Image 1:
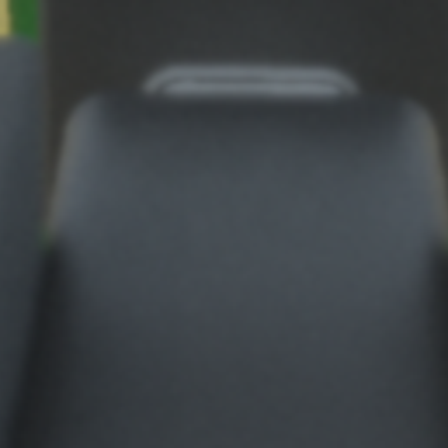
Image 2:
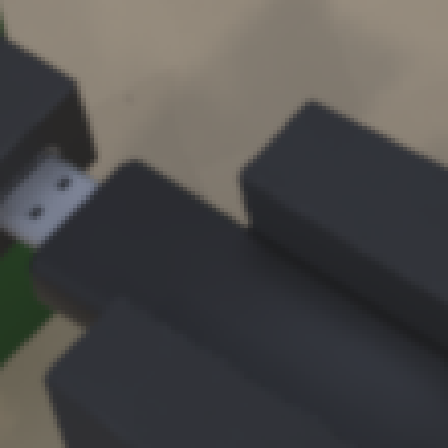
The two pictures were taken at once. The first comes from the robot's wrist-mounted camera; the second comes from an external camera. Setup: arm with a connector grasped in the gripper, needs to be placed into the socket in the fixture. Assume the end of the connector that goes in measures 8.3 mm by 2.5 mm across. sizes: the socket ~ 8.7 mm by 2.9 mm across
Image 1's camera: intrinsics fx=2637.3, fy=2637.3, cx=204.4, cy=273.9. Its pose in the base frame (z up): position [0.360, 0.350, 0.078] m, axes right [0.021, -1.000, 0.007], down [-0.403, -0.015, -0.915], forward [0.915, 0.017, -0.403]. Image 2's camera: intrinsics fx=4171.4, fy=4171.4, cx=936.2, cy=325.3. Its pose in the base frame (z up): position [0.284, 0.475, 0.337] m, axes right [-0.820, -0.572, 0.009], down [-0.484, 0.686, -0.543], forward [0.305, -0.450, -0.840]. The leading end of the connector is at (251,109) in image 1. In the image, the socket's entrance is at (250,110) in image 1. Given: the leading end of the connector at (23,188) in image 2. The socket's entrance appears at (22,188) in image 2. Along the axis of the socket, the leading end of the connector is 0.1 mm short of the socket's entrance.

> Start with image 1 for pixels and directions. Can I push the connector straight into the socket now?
Yes. It's lined up and straight, so push it straight in.
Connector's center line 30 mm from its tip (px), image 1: (246,433)
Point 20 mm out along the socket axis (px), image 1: (247,305)
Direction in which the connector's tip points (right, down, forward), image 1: [0.02, -0.40, 0.91]
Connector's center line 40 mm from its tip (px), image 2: (383,414)
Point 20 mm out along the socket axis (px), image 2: (199,299)
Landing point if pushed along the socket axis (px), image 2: (22,187)
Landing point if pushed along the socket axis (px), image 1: (251,107)
